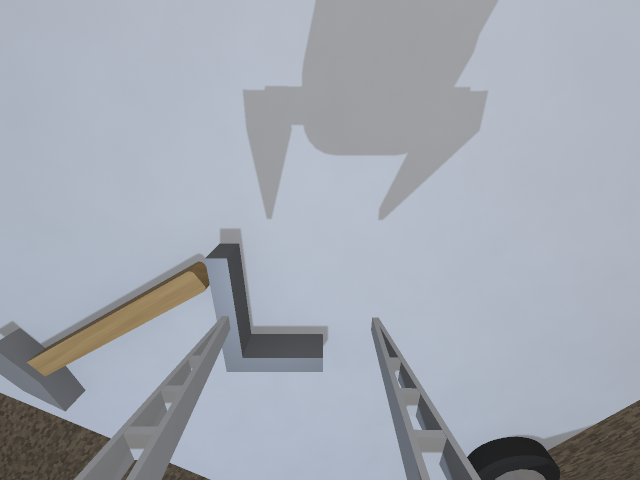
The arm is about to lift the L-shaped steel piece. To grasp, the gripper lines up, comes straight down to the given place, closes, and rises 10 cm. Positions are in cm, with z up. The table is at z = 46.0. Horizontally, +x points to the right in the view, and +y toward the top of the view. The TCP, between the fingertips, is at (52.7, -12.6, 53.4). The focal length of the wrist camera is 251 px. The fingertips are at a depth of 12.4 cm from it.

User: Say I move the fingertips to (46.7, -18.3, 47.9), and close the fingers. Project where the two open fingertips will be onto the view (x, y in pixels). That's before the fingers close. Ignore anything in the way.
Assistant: (186, 332) and (276, 333)

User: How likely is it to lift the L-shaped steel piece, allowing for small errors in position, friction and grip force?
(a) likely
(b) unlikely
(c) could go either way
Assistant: a

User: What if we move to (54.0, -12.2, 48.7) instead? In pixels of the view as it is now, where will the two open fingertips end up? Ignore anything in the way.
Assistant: (272, 268) and (378, 269)

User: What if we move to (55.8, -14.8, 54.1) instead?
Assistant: (292, 367) and (433, 369)

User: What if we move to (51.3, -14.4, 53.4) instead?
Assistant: (205, 349) and (340, 350)

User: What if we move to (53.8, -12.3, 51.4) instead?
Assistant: (260, 293) and (385, 294)

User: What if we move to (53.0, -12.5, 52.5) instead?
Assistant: (240, 308) and (373, 310)

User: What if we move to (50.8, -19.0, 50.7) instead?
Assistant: (227, 371) and (329, 372)

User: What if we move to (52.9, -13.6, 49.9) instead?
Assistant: (254, 297) and (363, 298)
